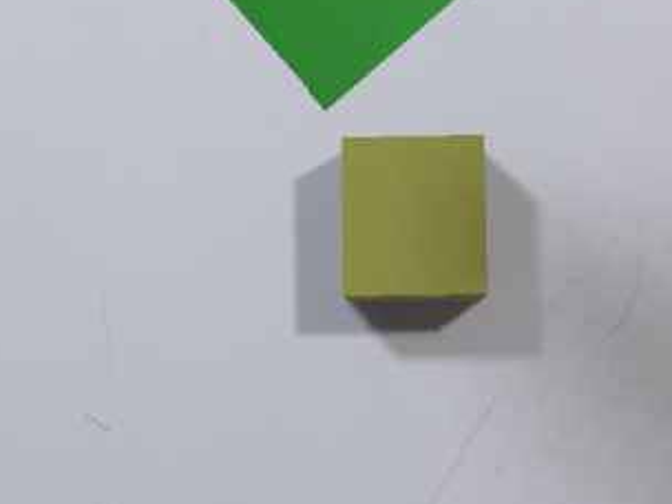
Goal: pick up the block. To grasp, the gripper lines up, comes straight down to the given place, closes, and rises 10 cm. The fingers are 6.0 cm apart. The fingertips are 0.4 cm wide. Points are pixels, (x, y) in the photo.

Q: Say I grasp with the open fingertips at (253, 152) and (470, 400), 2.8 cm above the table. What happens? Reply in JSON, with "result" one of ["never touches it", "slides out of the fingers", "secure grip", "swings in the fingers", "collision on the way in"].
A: {"result": "never touches it"}
